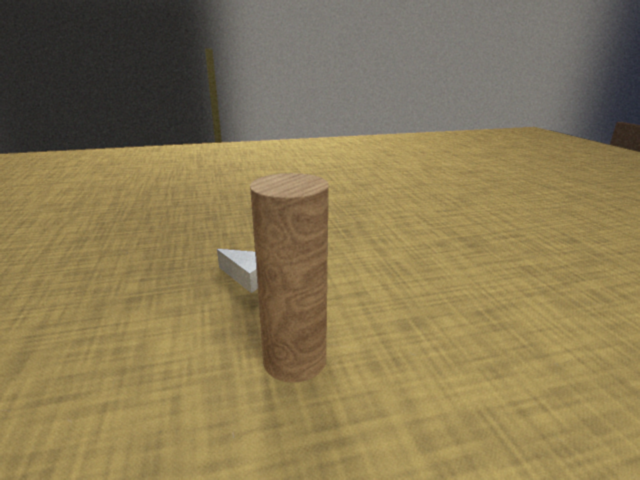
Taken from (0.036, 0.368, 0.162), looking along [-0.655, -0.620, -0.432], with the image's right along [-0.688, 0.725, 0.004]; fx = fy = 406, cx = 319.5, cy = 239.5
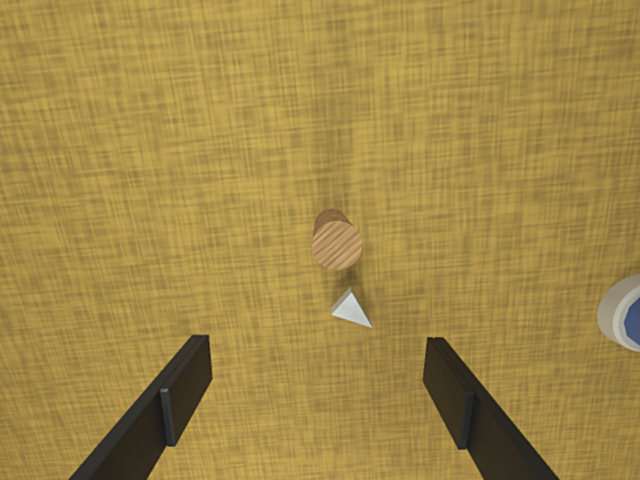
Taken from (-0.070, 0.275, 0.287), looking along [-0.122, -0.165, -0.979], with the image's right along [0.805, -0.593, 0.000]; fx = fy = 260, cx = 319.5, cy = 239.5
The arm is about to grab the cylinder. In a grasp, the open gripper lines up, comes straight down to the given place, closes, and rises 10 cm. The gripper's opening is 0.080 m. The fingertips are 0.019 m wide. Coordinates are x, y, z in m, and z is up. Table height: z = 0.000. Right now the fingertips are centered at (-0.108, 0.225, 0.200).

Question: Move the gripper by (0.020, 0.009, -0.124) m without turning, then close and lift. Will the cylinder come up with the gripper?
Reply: Yes

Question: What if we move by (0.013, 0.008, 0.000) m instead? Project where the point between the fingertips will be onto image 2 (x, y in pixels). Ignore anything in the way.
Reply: (333, 323)

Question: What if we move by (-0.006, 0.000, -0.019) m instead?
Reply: (308, 337)
